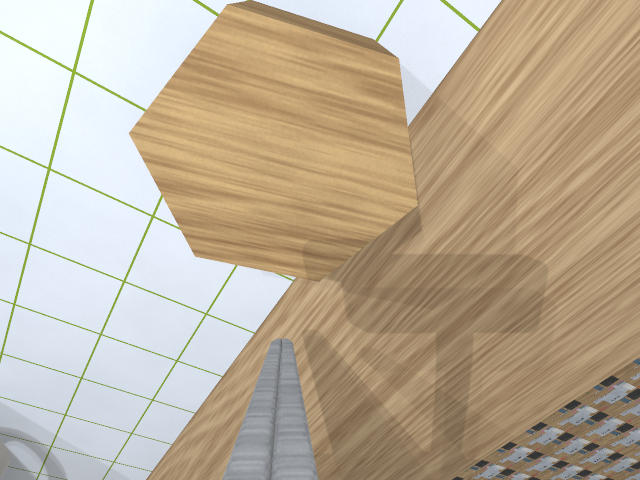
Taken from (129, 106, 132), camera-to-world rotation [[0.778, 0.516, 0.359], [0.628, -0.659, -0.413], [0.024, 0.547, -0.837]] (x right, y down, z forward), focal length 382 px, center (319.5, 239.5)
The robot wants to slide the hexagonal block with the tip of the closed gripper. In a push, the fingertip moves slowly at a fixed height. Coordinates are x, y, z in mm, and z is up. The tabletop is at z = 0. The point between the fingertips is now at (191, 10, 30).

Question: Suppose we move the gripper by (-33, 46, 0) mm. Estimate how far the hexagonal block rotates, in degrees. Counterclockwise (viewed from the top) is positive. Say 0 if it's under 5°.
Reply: 0

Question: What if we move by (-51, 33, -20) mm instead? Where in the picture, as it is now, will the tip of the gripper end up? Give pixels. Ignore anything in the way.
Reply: (221, 183)

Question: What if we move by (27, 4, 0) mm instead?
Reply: (342, 365)

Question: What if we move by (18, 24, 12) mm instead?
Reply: (361, 351)

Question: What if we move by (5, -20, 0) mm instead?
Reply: (263, 374)

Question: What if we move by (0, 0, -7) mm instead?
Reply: (283, 329)

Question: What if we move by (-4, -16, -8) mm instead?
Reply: (252, 344)
